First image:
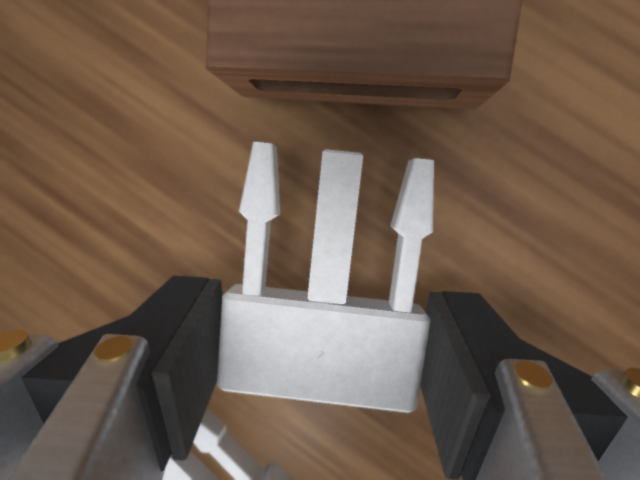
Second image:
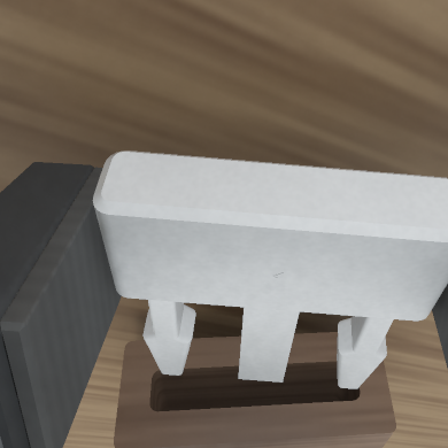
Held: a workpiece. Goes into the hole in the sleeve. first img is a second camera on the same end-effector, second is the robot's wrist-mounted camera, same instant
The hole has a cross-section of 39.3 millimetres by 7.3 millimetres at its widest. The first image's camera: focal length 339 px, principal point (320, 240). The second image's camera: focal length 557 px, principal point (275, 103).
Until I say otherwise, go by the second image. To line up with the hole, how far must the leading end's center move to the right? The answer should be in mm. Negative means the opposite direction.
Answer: -0.5
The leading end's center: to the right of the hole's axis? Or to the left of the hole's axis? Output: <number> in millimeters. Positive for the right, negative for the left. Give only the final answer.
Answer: 0.5
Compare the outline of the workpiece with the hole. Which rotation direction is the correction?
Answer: Counterclockwise
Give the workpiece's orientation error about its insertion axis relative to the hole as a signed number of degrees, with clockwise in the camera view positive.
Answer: 7°
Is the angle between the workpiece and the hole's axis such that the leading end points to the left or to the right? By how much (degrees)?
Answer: left, 1°
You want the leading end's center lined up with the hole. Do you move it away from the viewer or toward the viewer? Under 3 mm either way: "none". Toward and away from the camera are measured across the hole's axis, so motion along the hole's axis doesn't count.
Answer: none
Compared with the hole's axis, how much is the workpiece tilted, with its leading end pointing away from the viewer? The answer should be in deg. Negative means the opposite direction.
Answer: 0
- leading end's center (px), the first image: (342, 152)
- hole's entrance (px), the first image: (351, 89)
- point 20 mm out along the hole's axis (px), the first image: (341, 195)
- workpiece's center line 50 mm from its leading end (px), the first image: (316, 390)
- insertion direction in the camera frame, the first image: [0.09, -0.99, -0.14]
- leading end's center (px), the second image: (261, 363)
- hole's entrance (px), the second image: (256, 385)
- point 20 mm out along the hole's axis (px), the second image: (260, 341)
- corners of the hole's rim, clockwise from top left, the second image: (152, 370), (354, 360), (361, 400), (148, 412)
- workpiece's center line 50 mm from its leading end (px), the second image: (287, 192)
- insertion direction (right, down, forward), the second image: [-0.06, 0.71, 0.70]
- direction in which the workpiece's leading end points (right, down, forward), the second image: [-0.08, 0.71, 0.70]
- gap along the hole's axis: 11.8 mm
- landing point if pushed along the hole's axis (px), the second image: (258, 387)
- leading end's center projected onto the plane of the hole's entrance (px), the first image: (348, 88)
